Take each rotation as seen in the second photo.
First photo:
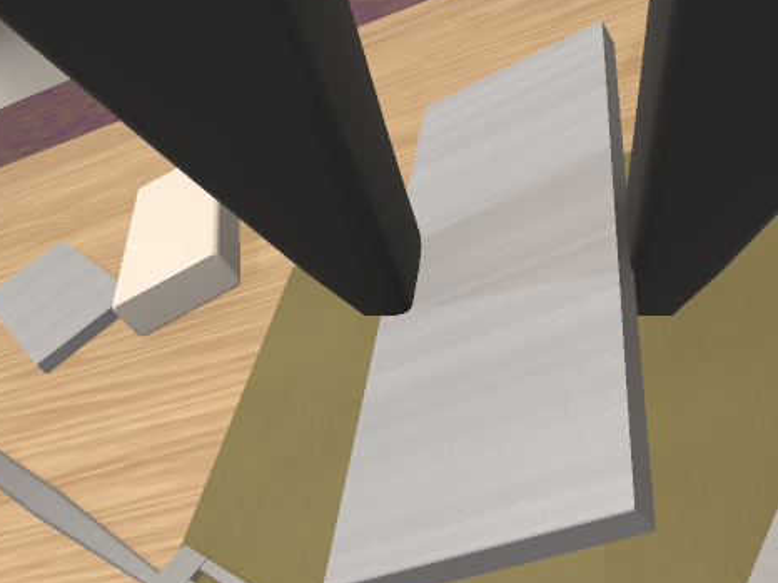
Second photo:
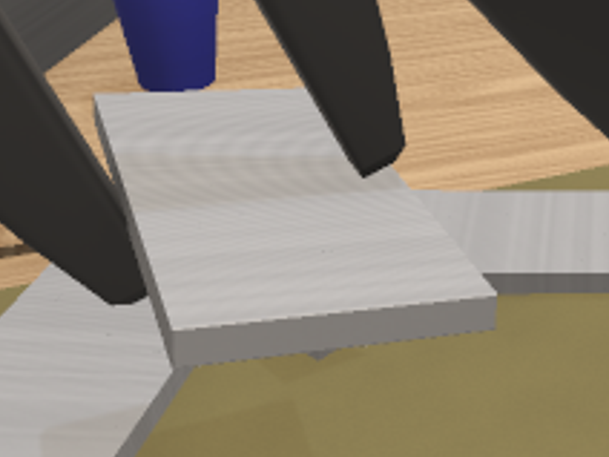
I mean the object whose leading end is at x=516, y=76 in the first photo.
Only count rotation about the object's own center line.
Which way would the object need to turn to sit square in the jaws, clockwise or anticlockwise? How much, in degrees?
anticlockwise, 28°
